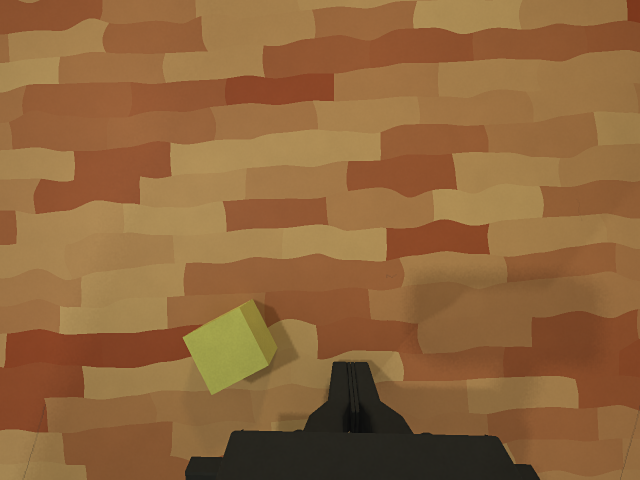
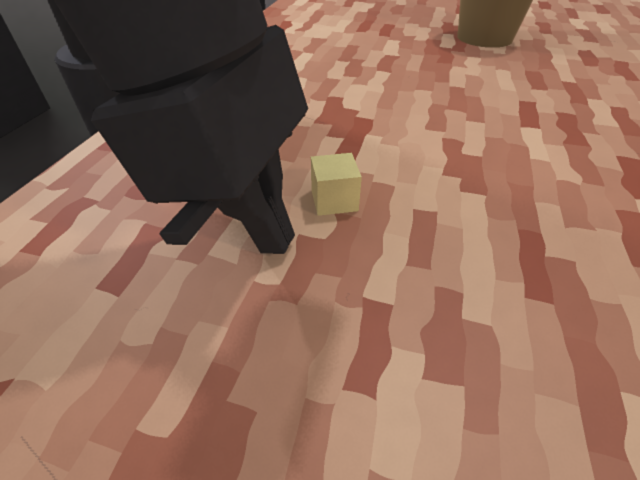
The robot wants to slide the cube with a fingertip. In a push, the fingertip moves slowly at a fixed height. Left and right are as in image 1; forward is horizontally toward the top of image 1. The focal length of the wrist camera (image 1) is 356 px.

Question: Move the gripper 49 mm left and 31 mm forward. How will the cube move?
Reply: It slides, and turns counterclockwise by about 65° (seen from above).

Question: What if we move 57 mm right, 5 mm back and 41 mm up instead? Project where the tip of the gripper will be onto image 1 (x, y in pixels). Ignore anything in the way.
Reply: (554, 447)

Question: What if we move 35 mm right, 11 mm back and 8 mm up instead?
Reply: (440, 412)
